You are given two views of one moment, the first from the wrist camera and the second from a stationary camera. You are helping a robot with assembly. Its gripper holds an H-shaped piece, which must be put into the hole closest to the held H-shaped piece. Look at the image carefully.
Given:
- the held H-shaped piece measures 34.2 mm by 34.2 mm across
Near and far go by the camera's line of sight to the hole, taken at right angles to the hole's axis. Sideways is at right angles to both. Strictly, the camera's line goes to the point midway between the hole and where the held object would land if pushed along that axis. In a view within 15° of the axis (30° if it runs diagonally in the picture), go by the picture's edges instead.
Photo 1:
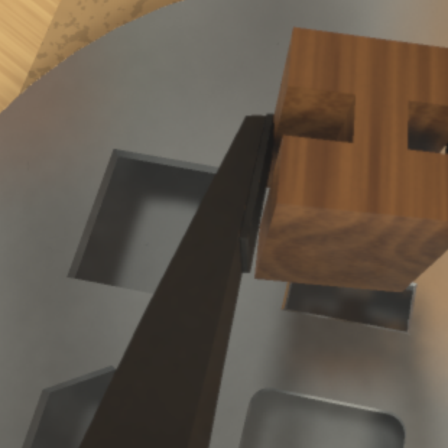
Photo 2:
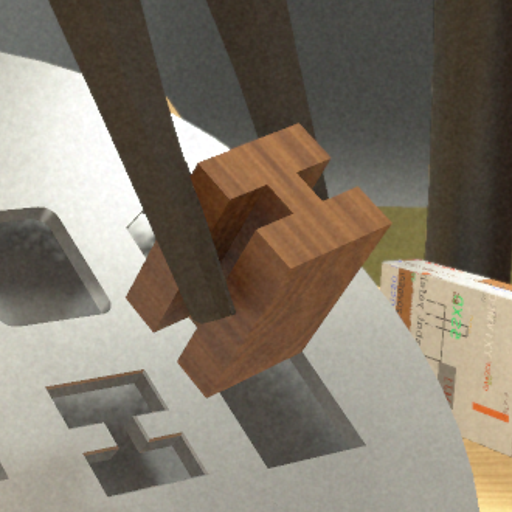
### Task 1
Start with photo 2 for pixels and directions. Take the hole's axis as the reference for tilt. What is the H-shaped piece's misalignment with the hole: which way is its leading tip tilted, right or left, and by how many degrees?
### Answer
Right, 5 degrees
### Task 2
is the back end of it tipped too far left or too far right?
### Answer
left
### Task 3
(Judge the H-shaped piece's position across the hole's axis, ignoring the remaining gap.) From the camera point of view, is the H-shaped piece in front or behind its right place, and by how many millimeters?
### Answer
Behind, 6 mm
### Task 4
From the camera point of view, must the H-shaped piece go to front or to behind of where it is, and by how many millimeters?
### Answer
To front, 6 mm
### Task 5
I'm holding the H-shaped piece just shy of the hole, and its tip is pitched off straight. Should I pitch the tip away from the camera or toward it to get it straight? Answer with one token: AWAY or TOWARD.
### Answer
TOWARD
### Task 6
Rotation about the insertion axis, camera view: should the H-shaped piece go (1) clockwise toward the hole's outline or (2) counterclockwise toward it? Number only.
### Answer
1
